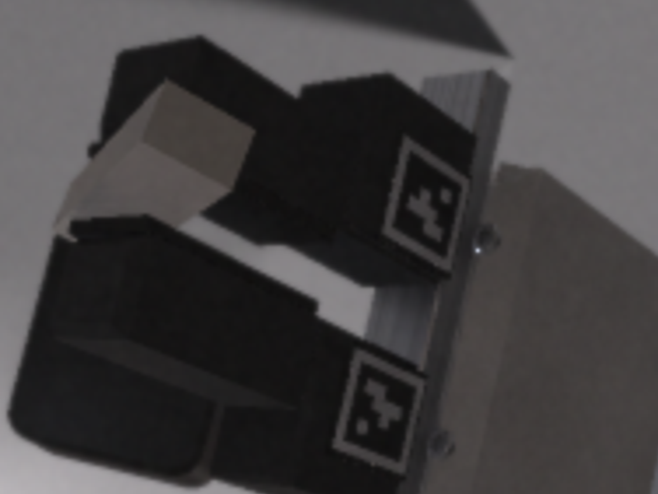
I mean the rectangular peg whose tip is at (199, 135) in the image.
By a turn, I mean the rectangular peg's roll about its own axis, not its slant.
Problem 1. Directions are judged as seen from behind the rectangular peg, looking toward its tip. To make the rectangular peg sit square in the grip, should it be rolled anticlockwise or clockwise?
Clockwise

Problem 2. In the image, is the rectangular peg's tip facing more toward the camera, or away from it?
Toward
